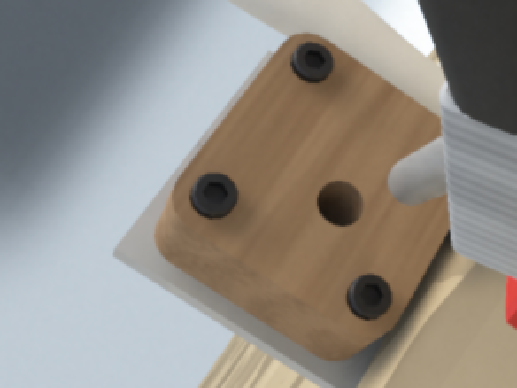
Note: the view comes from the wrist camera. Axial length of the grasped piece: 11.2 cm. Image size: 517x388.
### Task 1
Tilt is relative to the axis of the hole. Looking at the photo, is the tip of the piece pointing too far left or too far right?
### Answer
It's pointing too far right.
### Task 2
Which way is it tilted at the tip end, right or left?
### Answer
right
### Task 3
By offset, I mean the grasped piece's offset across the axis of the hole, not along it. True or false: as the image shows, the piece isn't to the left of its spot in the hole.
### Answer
True
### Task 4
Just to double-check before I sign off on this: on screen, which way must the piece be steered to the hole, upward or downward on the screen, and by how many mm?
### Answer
Upward, 2.3 mm
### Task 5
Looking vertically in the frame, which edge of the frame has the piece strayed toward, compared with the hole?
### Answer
The bottom edge
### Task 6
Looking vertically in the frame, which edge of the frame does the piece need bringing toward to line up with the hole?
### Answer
The top edge
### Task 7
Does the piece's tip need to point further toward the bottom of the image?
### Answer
Yes
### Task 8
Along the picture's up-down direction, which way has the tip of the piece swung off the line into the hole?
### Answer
Upward
